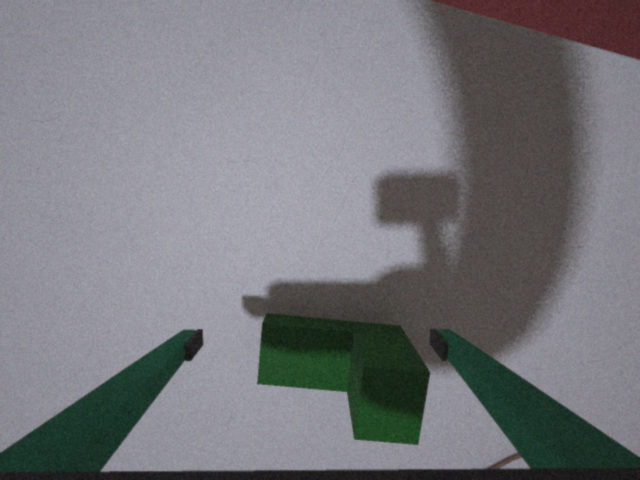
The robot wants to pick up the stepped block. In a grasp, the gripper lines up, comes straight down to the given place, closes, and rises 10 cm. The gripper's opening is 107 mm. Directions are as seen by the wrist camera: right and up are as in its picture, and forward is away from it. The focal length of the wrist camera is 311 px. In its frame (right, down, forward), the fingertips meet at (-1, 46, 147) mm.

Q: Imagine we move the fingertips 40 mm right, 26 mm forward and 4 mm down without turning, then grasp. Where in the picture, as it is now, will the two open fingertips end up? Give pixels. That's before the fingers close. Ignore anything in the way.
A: (293, 329) and (484, 329)

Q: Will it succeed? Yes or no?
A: No
